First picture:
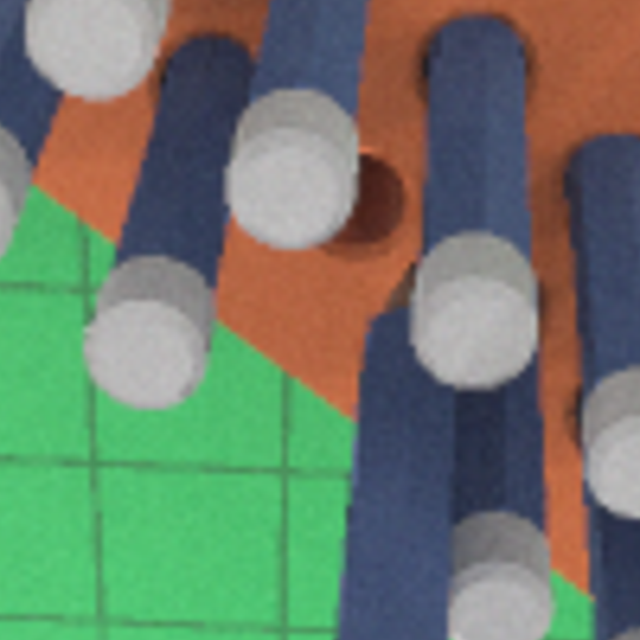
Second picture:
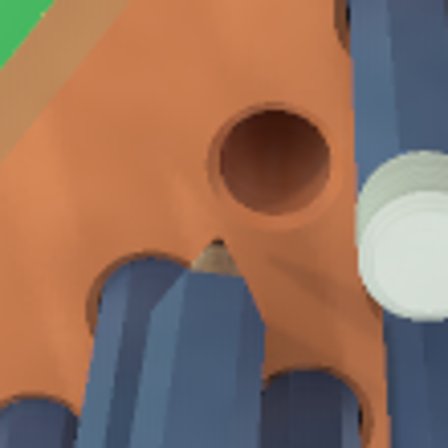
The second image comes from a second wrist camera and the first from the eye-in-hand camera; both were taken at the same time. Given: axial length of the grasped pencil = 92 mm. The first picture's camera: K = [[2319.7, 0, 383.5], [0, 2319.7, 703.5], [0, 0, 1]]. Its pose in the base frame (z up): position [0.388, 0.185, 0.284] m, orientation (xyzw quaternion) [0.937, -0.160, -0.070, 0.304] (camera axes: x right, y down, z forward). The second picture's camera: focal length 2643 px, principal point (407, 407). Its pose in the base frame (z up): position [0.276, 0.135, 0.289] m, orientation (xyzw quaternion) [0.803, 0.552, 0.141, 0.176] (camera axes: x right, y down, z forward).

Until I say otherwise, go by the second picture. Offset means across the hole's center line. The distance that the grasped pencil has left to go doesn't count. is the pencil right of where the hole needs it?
no

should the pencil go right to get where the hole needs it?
yes

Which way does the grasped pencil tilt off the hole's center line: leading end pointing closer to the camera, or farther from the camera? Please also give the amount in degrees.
0°

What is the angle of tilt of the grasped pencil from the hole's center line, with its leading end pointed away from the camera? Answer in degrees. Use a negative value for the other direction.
0

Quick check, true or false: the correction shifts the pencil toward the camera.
True

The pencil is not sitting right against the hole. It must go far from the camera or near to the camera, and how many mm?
Near to the camera, by 6 mm.

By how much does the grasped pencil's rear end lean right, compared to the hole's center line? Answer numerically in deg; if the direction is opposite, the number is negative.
-1
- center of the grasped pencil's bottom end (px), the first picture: (413, 267)
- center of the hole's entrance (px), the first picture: (355, 204)
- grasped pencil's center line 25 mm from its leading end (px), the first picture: (405, 400)
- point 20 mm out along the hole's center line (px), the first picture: (345, 302)
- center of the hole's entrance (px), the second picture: (275, 167)
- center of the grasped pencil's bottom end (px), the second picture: (218, 242)
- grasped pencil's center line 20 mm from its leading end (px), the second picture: (206, 341)
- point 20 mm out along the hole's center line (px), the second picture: (271, 260)
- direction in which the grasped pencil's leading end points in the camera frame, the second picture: [-0.02, -0.43, 0.90]
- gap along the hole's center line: 3 mm
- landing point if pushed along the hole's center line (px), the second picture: (219, 229)
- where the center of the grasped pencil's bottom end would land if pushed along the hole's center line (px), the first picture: (414, 253)

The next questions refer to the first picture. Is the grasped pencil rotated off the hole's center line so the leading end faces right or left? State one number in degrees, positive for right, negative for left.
0

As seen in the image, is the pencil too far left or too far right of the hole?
Too far right

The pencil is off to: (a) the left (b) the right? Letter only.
b
